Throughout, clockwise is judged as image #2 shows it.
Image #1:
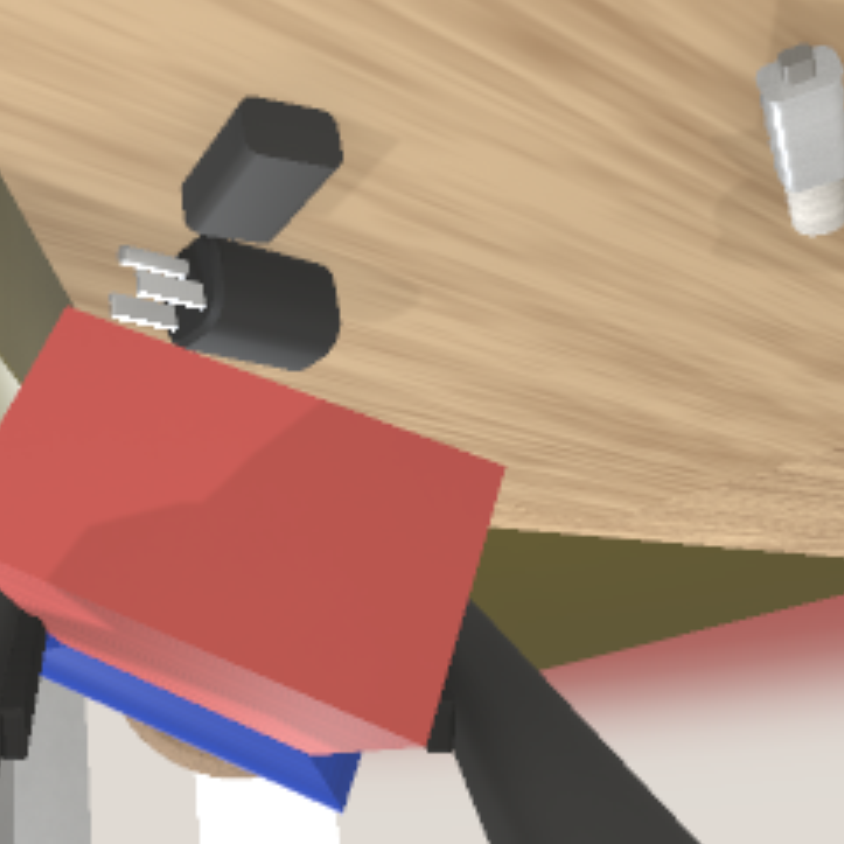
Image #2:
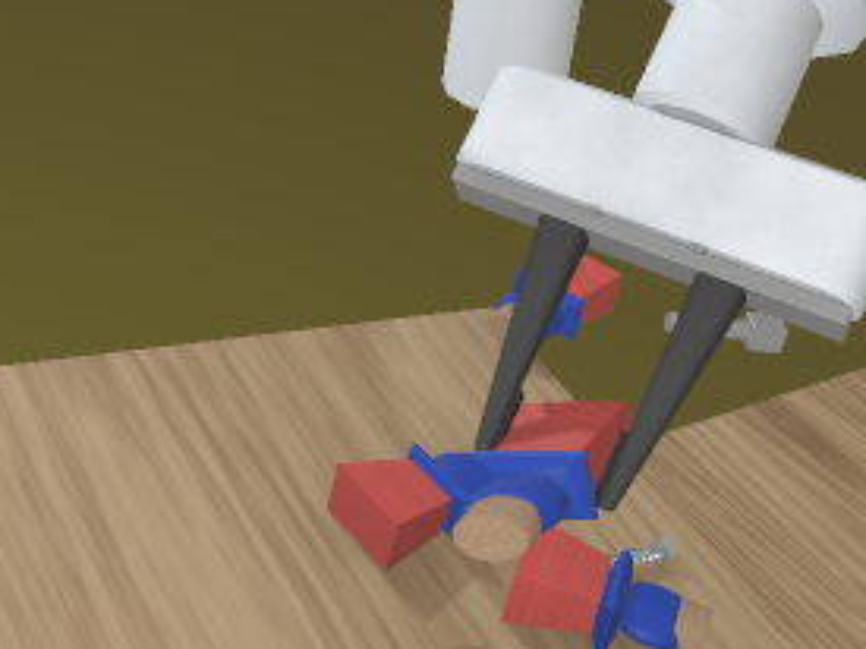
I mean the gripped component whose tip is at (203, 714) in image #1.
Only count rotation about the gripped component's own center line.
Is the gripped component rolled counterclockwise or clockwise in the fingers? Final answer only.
counterclockwise
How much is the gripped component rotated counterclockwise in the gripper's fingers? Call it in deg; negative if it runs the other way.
25
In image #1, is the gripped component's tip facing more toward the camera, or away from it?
away
